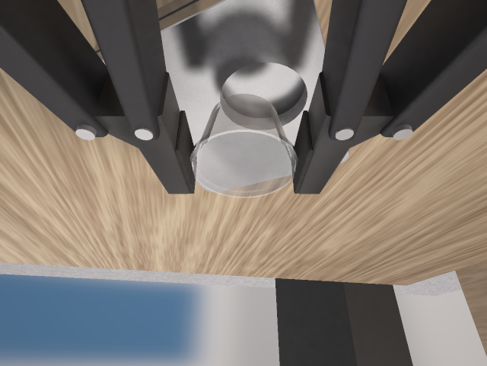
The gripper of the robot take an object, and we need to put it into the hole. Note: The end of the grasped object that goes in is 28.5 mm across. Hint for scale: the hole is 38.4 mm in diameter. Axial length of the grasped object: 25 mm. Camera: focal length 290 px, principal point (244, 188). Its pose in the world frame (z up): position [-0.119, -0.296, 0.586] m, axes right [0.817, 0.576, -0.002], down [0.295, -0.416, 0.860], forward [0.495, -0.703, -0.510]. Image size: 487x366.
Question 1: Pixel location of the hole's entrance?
(263, 100)
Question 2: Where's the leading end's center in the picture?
(244, 121)
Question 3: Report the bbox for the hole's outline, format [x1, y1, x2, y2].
[220, 62, 307, 130]
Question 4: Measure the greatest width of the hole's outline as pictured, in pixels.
88
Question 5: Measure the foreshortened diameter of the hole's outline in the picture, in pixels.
67
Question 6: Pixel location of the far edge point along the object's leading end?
(245, 144)
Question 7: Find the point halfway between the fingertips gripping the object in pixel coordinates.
(244, 175)
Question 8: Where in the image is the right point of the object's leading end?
(278, 120)
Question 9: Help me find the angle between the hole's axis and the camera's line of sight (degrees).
43
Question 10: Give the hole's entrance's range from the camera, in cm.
13.4 cm
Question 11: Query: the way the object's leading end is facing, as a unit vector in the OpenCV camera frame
[0.00, -0.83, 0.56]
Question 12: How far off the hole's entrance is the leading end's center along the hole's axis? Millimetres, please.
12 mm
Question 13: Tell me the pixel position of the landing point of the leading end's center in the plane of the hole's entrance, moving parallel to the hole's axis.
(244, 101)
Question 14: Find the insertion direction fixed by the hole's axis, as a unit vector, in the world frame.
[0.00, 0.00, -1.00]
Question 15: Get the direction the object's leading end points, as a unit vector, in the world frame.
[0.04, -0.05, -1.00]
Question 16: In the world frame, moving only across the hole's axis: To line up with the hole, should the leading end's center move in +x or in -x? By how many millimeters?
7 mm +x
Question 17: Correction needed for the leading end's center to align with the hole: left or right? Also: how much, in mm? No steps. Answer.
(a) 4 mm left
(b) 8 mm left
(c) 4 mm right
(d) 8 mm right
d
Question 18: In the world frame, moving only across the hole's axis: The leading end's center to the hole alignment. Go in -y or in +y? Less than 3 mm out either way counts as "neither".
+y
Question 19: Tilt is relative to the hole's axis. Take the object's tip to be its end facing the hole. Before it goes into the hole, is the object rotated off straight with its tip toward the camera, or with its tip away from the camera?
It's rotated with its tip away from the camera.
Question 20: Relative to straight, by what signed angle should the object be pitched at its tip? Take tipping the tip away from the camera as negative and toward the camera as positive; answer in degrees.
+3°
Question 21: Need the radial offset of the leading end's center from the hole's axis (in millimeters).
8
